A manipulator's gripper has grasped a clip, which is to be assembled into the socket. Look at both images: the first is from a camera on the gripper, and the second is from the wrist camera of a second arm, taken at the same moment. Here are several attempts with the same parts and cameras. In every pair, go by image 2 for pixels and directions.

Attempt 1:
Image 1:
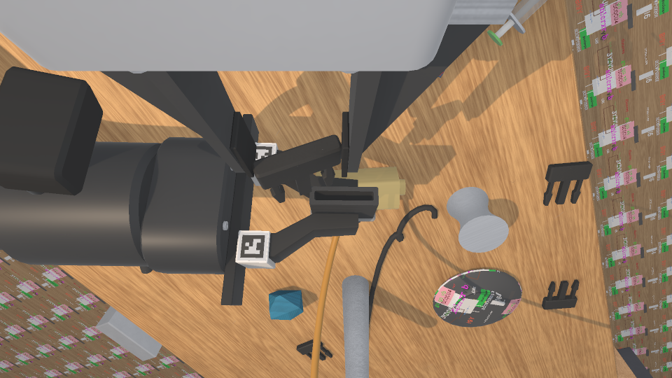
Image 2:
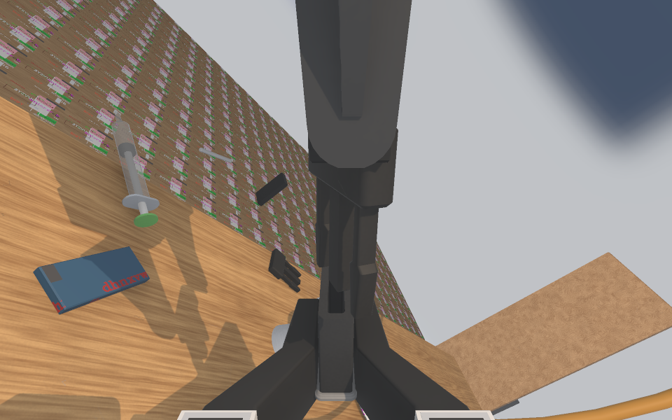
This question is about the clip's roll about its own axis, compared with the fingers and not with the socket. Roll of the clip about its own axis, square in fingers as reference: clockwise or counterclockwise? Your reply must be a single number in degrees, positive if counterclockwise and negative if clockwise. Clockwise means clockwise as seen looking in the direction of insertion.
21
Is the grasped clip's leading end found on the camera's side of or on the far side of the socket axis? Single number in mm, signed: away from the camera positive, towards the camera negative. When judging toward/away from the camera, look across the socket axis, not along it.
-20.0
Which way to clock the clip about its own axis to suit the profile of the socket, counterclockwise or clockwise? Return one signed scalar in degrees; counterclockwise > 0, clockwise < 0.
-22

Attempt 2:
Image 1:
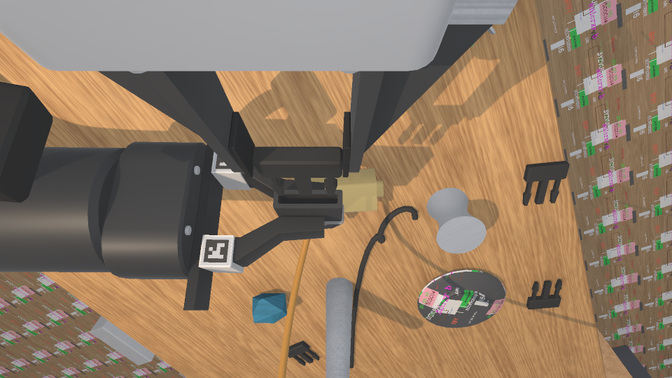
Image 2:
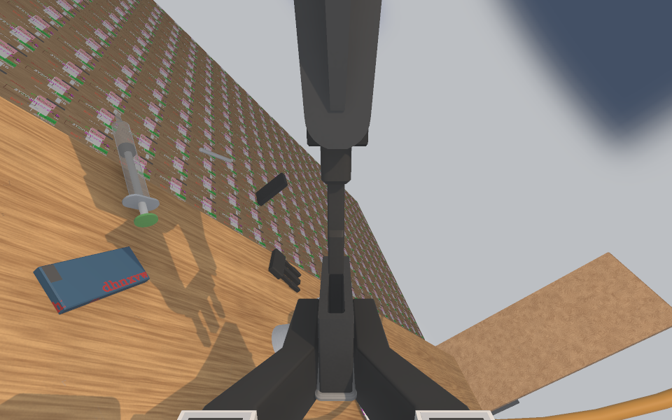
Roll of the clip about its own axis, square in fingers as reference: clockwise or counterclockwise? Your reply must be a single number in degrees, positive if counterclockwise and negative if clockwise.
0
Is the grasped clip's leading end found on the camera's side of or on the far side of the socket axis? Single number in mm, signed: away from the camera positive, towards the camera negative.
0.0
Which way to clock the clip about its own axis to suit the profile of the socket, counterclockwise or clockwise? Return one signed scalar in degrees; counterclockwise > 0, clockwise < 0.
0

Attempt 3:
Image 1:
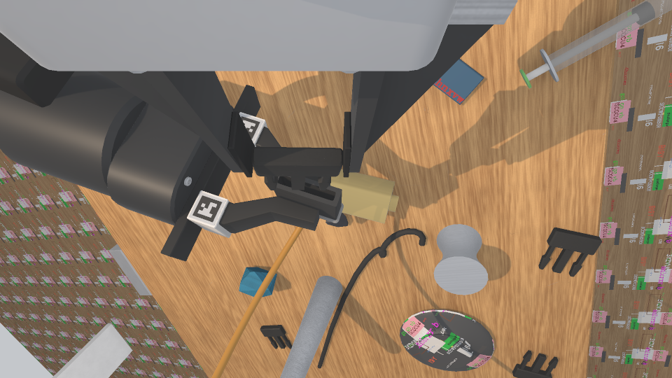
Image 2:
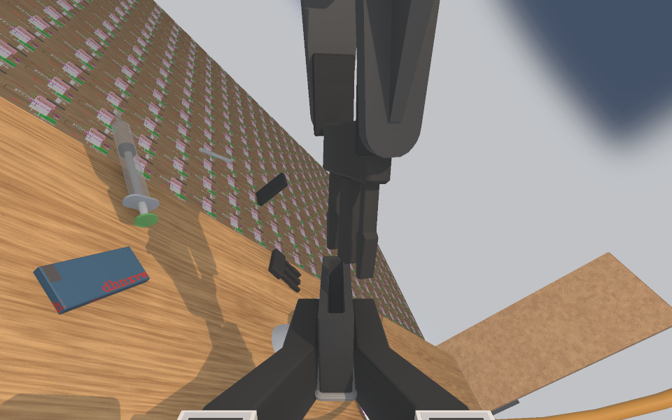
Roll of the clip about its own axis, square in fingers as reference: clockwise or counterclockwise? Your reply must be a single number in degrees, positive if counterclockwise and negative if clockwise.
2
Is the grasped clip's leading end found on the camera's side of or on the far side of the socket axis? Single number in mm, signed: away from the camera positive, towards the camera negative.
-2.3
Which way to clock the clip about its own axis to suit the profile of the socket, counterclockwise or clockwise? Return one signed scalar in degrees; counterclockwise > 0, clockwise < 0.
-21

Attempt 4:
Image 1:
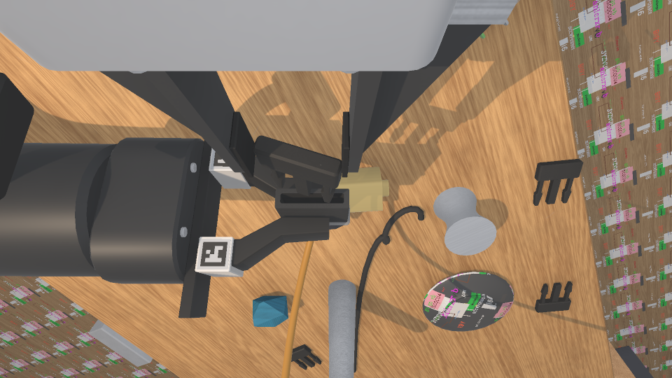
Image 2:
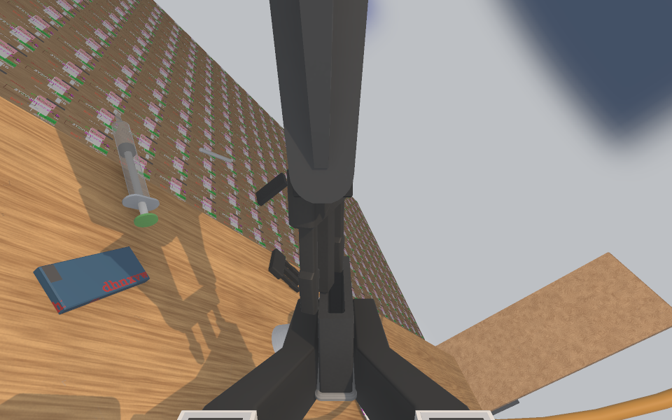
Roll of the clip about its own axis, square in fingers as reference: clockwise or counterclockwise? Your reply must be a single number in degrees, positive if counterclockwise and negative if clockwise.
-18
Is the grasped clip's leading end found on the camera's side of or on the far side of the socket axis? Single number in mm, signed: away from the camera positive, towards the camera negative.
-3.8
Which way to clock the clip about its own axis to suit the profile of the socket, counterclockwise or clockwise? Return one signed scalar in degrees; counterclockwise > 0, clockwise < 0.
18

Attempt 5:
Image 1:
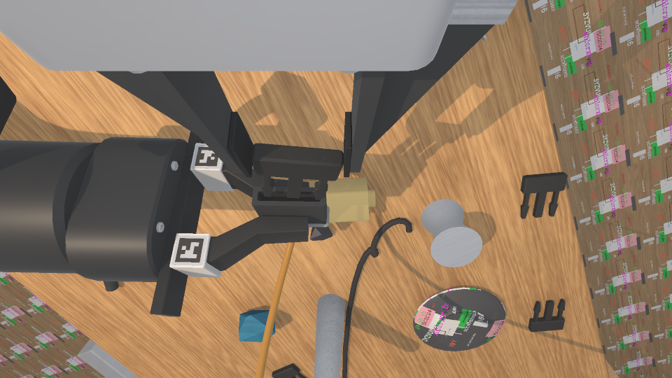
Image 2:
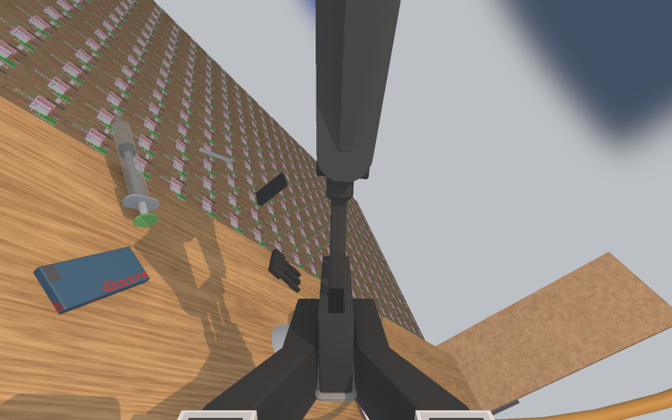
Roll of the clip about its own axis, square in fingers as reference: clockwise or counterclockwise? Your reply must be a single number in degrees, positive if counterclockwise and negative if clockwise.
0
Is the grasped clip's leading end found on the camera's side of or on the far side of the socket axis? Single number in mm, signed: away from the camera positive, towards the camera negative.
2.5
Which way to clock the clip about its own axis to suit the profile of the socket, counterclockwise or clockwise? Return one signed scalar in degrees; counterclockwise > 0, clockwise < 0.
-1

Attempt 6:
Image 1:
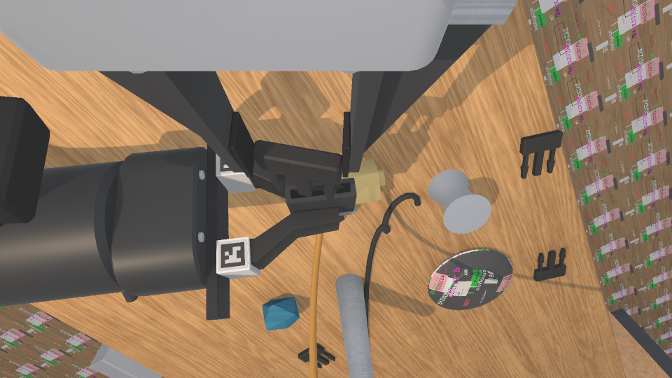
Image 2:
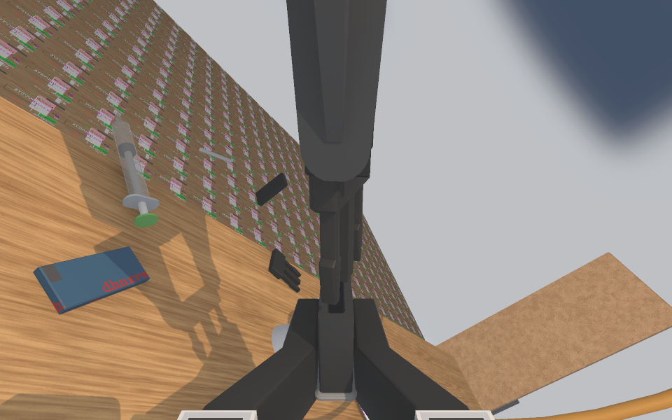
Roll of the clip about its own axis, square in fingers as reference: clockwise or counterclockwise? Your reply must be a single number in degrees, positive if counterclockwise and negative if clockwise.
-11
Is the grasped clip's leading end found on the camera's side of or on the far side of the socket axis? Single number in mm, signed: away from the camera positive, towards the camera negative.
-7.2
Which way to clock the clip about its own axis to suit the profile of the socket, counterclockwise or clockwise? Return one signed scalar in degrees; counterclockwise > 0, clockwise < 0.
18
